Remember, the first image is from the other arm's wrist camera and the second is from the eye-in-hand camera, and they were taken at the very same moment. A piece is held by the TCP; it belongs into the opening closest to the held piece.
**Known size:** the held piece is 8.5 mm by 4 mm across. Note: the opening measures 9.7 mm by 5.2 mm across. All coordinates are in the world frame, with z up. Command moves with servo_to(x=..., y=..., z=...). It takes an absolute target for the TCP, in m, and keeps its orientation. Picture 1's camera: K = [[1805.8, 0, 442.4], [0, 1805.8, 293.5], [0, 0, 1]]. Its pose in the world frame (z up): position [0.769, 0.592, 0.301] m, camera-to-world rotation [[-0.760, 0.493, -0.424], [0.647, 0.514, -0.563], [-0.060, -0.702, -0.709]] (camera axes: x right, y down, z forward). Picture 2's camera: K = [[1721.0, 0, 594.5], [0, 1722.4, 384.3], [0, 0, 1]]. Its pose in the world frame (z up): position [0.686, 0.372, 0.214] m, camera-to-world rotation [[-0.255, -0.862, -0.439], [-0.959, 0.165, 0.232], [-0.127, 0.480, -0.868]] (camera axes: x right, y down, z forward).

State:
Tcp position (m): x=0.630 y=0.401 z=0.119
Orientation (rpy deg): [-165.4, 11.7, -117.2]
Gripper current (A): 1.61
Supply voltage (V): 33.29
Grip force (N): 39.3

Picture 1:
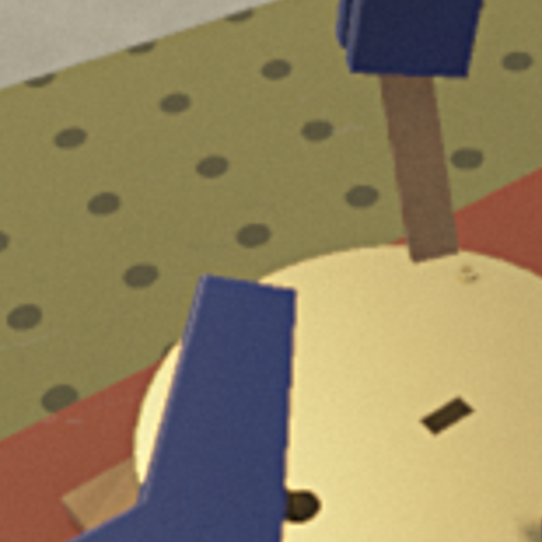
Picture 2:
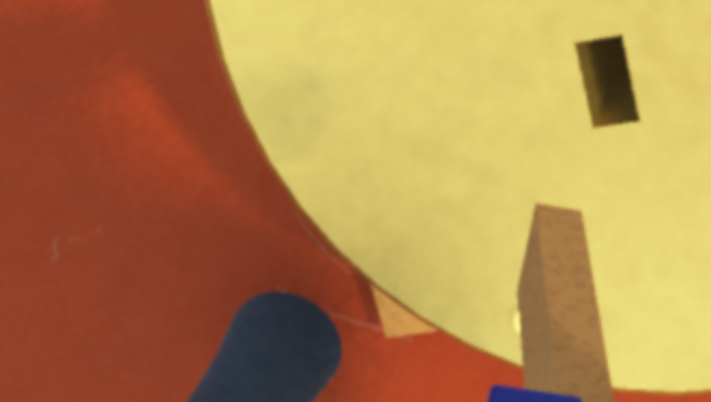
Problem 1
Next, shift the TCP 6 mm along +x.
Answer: servo_to(x=0.636, y=0.401, z=0.119)
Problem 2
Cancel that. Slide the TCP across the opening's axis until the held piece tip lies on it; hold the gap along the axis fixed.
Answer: servo_to(x=0.630, y=0.401, z=0.119)
